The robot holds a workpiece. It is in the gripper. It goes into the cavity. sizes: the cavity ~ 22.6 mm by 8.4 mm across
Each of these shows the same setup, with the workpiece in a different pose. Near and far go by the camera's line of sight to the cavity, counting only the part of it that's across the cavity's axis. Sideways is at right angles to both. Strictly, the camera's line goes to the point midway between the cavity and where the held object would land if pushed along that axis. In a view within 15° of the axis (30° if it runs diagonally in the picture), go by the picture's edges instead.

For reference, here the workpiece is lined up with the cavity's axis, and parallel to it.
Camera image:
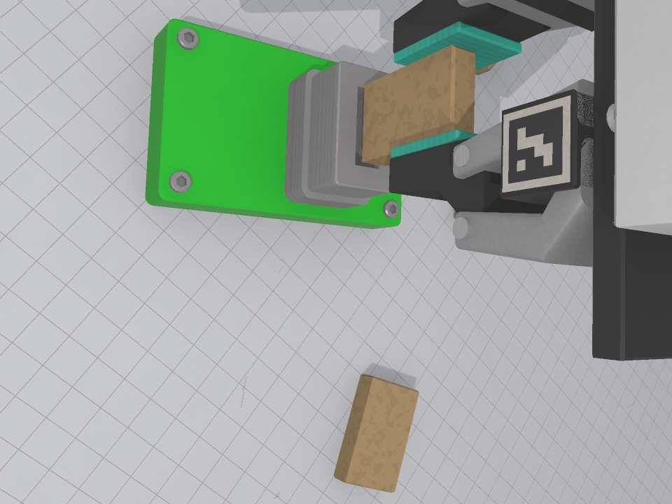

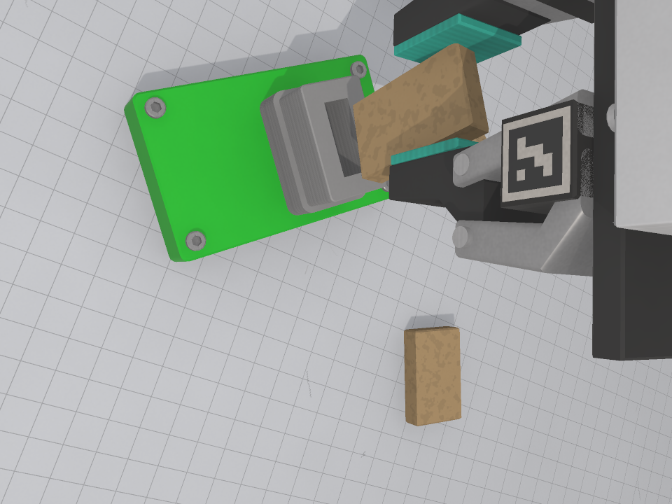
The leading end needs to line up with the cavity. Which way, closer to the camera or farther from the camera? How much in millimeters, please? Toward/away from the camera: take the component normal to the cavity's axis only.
3.9 mm farther
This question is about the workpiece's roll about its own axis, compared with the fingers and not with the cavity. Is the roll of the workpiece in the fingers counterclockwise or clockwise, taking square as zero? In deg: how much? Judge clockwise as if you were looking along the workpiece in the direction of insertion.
1.5 degrees clockwise
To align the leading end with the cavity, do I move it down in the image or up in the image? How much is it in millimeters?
3.9 mm up
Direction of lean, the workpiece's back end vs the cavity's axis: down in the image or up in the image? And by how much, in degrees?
8.0 degrees up
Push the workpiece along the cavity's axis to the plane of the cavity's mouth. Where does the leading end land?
[339, 153]
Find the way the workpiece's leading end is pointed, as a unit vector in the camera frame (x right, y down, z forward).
[-0.67, 0.26, 0.70]

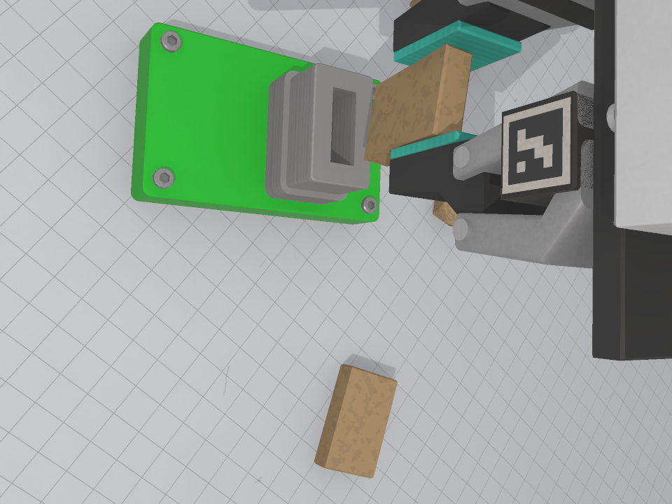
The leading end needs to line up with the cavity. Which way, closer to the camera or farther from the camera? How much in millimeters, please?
3.0 mm closer
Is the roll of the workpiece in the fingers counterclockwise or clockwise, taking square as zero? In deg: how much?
7.8 degrees clockwise
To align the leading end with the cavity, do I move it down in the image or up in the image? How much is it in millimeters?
3.6 mm up
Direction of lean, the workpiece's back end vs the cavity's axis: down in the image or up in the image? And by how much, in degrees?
2.9 degrees up
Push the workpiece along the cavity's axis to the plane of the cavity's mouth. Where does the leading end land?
[355, 135]
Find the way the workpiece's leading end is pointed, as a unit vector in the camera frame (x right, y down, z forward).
[-0.41, 0.03, 0.91]

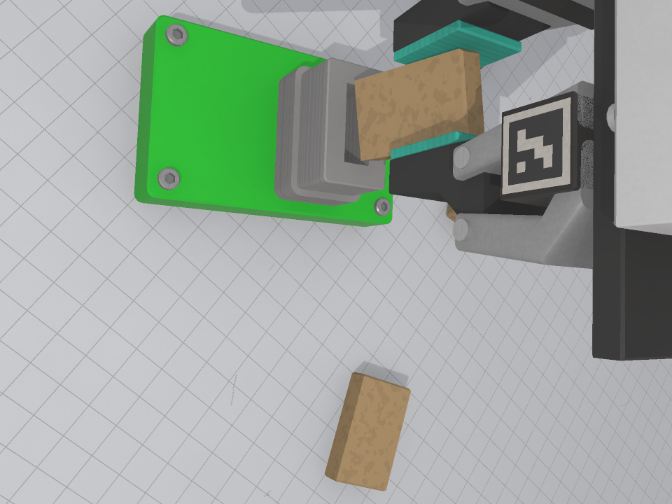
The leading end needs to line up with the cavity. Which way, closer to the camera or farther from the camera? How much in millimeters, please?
0.0 mm
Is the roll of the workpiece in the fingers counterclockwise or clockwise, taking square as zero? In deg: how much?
10.3 degrees counterclockwise
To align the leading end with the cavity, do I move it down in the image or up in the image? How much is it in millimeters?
0.0 mm
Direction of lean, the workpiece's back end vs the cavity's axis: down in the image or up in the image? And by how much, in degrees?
5.3 degrees down
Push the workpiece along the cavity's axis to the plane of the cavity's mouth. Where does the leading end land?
[357, 124]
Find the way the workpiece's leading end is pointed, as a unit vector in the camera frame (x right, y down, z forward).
[-0.66, 0.01, 0.75]

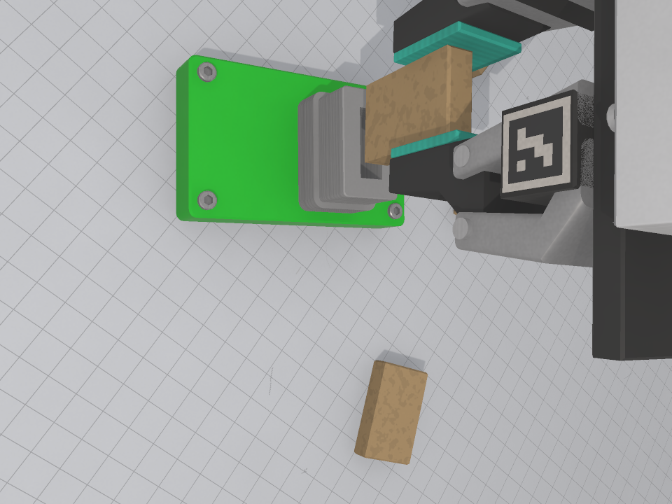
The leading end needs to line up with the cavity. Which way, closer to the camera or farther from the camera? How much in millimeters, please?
11.2 mm farther
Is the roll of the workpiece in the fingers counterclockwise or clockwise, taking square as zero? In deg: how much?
0.8 degrees counterclockwise
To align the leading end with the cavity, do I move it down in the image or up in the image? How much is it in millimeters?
4.4 mm down
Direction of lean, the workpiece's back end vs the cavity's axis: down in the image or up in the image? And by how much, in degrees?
0.6 degrees up
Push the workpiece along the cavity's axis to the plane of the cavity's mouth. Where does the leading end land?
[339, 139]
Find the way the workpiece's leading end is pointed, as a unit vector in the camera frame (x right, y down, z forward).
[-0.49, 0.04, 0.87]

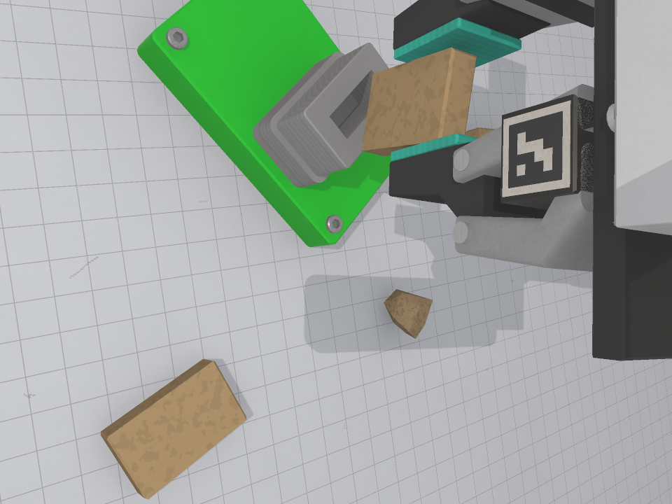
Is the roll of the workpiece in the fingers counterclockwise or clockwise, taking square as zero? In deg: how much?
3.6 degrees clockwise
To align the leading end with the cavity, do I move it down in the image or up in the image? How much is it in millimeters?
5.0 mm up
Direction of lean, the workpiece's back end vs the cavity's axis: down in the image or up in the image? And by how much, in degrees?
4.0 degrees down
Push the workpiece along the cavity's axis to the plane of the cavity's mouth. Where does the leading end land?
[363, 120]
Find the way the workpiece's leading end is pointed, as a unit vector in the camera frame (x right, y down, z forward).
[-0.46, -0.08, 0.88]

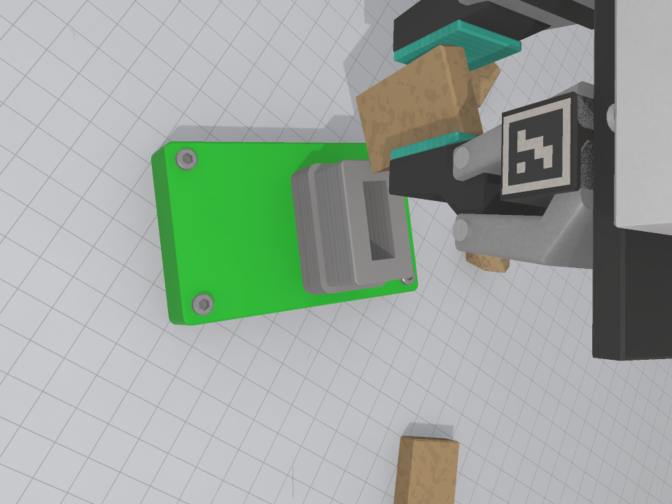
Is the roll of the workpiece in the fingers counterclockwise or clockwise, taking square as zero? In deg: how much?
14.0 degrees counterclockwise
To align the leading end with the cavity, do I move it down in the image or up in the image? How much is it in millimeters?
23.4 mm down
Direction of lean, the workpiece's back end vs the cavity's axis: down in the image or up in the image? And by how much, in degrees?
2.9 degrees up
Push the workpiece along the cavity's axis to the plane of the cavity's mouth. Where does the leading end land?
[367, 137]
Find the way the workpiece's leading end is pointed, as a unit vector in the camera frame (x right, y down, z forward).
[-0.53, 0.13, 0.84]

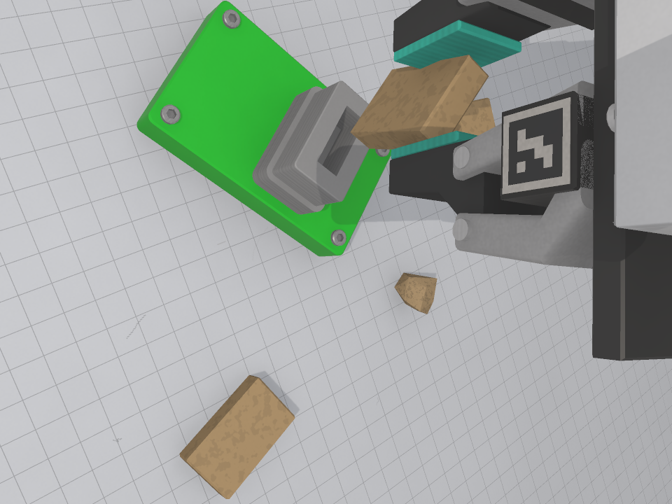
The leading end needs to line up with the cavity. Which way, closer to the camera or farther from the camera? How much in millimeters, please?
3.6 mm farther
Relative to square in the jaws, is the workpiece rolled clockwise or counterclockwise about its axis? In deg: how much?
28.8 degrees clockwise
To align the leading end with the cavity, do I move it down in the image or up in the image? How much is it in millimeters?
5.1 mm down
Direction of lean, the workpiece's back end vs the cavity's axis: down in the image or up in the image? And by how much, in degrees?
7.8 degrees down
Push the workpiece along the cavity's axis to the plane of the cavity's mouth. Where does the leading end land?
[328, 128]
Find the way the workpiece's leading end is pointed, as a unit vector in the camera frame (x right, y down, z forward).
[-0.43, -0.16, 0.89]
